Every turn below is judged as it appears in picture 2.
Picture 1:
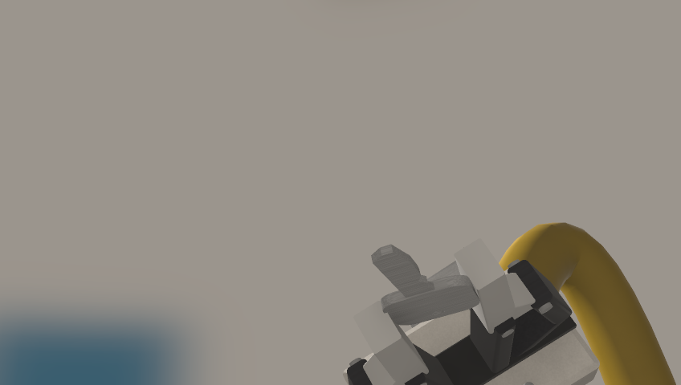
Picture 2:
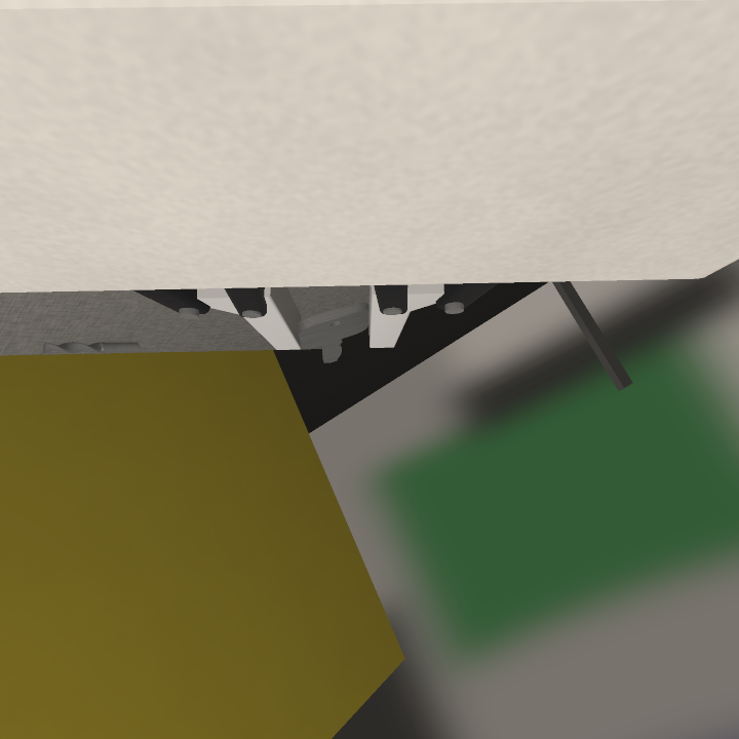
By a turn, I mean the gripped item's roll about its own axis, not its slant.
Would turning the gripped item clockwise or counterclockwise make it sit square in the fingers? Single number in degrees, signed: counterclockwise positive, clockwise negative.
-18
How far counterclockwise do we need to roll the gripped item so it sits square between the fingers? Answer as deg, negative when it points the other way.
-18
